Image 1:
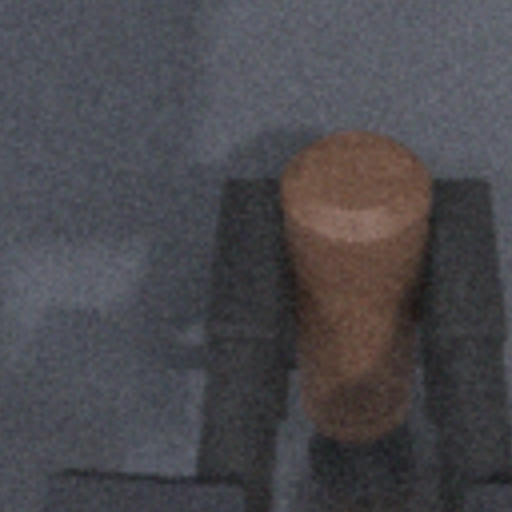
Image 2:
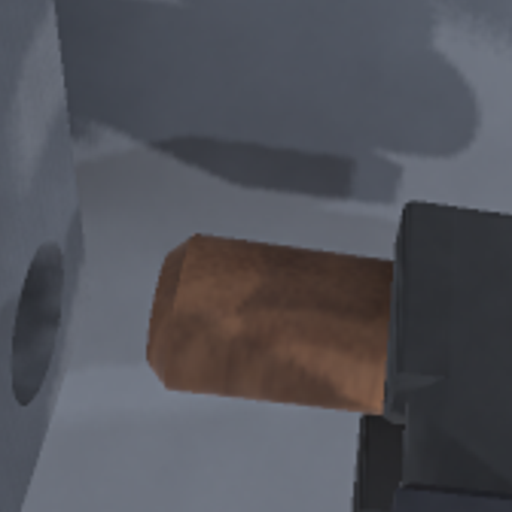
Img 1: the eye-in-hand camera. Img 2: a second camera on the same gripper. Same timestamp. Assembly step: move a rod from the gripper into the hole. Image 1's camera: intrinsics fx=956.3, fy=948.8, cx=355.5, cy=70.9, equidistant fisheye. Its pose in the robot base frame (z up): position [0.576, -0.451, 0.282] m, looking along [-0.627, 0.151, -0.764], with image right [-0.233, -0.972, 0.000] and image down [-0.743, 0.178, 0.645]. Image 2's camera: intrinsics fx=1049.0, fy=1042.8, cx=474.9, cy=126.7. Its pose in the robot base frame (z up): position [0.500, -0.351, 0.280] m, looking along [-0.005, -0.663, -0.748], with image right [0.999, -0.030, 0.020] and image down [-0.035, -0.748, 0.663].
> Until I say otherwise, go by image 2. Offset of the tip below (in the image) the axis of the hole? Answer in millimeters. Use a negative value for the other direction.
-2.0

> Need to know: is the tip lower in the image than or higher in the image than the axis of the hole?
higher

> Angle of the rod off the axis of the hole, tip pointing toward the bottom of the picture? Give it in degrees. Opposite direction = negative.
-2

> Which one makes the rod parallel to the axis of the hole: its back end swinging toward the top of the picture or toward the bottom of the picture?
up
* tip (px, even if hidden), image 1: (355, 401)
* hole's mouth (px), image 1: (362, 449)
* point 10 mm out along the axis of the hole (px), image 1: (359, 414)
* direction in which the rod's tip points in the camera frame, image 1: [0.00, 0.75, 0.66]
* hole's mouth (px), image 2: (39, 320)
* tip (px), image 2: (159, 307)
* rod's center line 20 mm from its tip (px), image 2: (380, 335)
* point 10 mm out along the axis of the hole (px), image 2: (156, 329)
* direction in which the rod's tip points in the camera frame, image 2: [-0.98, -0.15, -0.13]
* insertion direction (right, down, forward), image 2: [-0.99, -0.11, -0.12]
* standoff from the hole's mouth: 9.9 mm
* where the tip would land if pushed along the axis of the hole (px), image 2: (45, 298)
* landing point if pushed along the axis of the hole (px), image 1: (359, 436)
